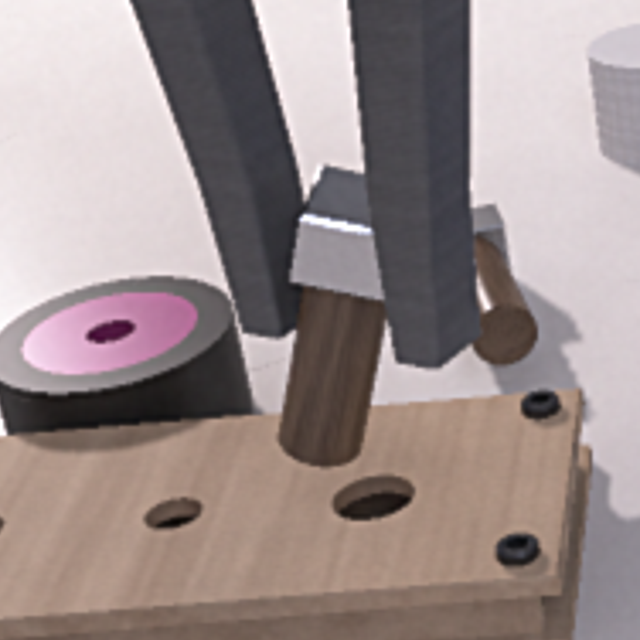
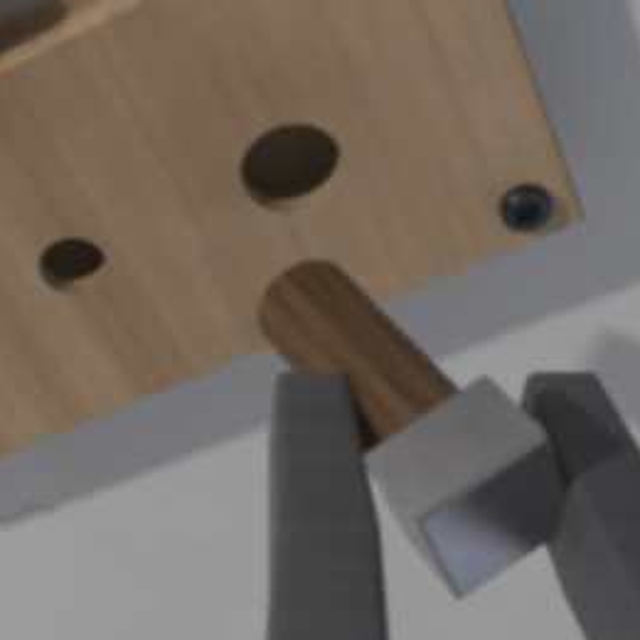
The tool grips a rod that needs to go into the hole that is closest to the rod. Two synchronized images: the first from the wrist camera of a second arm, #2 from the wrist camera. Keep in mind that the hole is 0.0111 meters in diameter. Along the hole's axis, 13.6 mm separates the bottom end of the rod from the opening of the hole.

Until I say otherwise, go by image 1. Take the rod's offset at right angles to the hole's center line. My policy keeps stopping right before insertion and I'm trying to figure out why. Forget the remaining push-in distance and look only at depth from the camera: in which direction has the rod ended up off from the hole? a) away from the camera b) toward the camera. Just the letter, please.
b
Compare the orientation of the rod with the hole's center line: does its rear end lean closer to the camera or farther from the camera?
Closer
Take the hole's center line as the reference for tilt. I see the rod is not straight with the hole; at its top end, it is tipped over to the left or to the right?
It is tipped to the right.
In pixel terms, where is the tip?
(320, 440)
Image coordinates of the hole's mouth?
(373, 497)
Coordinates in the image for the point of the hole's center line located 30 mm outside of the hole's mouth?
(334, 297)
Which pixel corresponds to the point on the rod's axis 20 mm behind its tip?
(343, 313)
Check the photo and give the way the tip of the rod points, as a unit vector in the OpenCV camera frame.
[-0.25, 0.82, 0.51]
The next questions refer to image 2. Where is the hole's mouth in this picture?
(291, 169)
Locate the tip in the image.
(303, 304)
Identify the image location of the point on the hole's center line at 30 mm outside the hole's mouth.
(330, 339)
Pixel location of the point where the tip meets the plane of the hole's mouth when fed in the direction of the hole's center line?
(288, 231)
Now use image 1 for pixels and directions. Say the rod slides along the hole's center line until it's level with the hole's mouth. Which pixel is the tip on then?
(338, 530)
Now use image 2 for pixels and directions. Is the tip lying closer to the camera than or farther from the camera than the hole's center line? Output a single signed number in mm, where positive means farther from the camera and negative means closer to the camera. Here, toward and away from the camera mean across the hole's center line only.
7.9
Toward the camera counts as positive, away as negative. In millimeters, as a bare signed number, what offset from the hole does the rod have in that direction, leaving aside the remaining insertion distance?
-7.9
